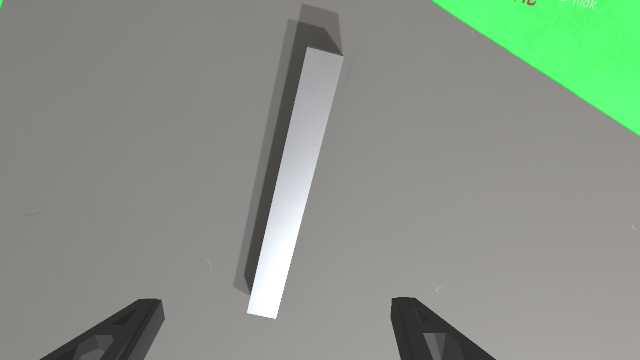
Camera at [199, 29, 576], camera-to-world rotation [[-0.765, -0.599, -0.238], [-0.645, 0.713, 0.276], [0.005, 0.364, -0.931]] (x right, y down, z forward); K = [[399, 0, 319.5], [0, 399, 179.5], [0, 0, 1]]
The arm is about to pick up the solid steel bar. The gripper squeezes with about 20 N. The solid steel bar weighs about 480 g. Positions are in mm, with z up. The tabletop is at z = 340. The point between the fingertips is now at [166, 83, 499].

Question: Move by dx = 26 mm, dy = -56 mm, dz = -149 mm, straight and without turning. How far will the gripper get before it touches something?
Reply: All the way

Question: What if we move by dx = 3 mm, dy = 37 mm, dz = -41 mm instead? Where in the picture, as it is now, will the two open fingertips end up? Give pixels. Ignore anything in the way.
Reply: [140, 292] and [291, 291]

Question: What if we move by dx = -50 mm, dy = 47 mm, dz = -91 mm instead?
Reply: [261, 298] and [367, 298]
